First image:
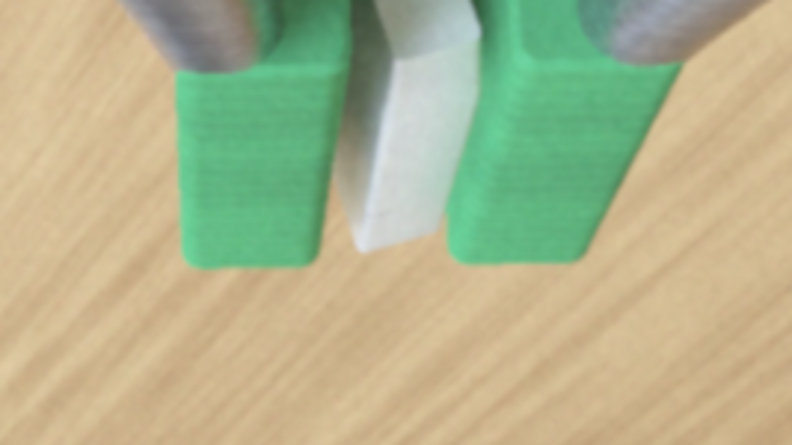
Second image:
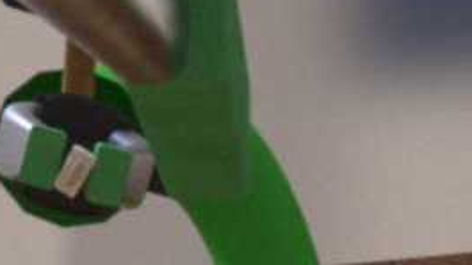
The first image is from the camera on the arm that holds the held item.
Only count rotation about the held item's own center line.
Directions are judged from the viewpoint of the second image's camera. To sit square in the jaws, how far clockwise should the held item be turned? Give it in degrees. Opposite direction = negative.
-16

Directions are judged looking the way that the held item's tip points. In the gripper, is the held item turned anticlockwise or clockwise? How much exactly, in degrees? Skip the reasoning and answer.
Anticlockwise, 16°

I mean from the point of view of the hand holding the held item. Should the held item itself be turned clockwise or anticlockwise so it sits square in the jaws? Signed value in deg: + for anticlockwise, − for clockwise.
-16

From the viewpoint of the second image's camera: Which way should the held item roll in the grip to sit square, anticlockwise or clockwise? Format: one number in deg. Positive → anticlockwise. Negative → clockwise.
+16
